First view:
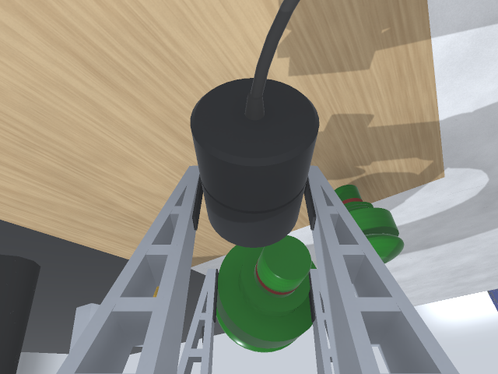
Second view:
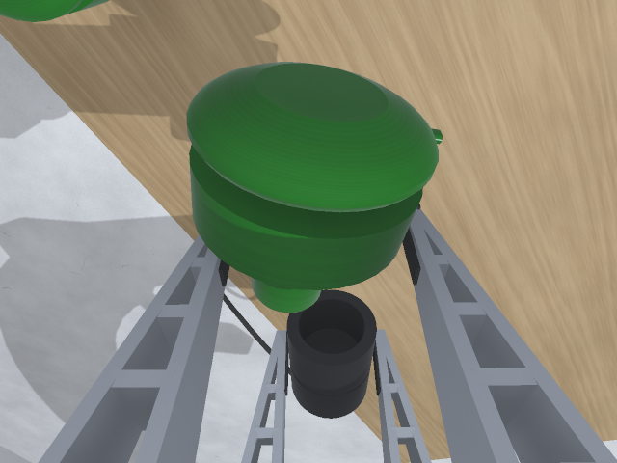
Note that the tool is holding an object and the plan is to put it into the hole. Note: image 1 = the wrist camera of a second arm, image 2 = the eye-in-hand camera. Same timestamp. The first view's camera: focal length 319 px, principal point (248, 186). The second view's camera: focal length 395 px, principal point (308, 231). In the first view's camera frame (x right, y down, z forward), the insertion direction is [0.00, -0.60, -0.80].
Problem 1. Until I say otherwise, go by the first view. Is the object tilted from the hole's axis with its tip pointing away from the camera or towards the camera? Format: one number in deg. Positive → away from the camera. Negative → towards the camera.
+2

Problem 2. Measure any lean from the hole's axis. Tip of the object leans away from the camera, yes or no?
Yes

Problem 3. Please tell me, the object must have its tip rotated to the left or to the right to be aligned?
To the left.

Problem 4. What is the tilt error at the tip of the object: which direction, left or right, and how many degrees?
Right, 9°

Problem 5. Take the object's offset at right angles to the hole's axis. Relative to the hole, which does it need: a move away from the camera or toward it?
away

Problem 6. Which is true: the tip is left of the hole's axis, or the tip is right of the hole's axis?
right

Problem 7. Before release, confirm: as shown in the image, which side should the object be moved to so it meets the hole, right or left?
Left
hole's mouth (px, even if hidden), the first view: (253, 205)
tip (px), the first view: (287, 256)
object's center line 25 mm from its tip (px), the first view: (274, 277)
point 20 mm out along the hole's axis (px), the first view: (252, 231)
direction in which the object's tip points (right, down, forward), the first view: [0.17, -0.60, -0.78]
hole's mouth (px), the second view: (331, 324)
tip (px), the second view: (286, 285)
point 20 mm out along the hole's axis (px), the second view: (333, 291)
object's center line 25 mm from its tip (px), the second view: (296, 229)
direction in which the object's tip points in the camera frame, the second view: [-0.15, 0.73, 0.66]
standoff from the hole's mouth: 31.4 mm
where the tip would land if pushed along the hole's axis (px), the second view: (290, 339)
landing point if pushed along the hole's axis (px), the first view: (295, 220)

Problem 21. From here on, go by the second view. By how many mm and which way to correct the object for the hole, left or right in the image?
16.0 mm right

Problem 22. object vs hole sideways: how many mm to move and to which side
16.0 mm, right
